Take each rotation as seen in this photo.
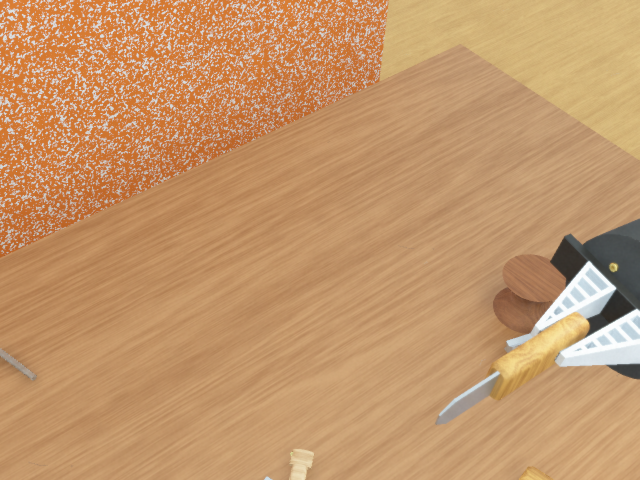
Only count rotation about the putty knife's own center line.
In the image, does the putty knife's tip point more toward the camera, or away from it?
Toward

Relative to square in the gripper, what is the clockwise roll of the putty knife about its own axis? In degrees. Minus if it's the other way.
-1
